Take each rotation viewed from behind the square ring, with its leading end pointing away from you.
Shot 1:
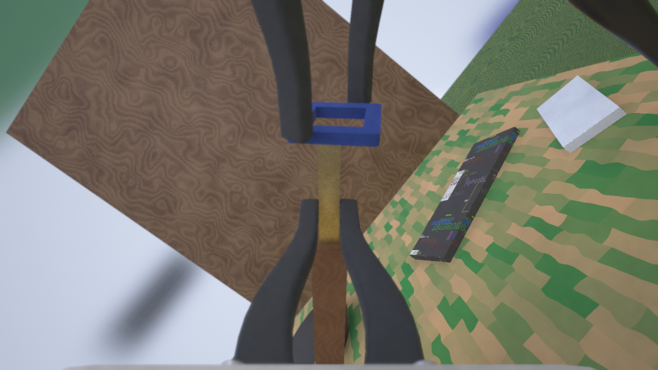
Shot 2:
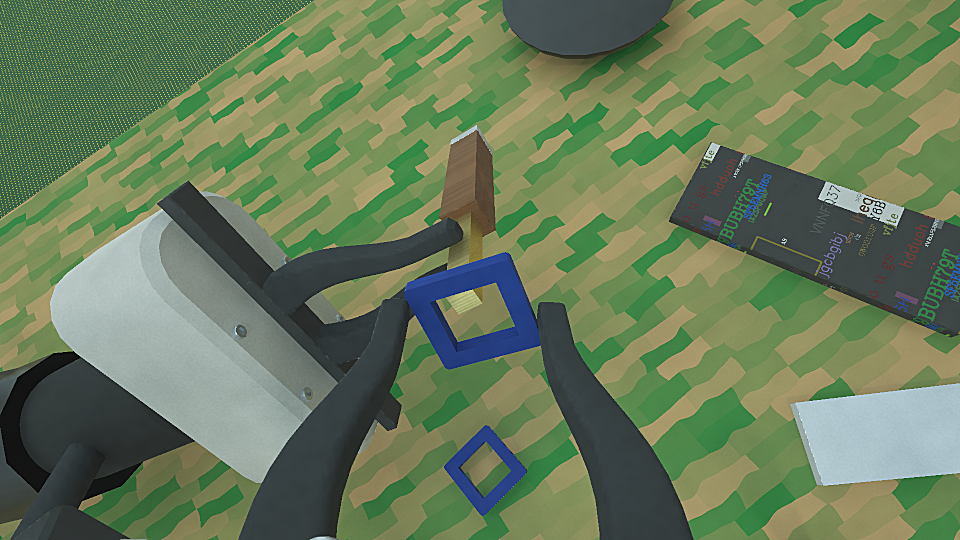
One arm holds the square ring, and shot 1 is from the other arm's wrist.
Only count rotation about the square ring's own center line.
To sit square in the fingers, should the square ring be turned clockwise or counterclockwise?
Clockwise
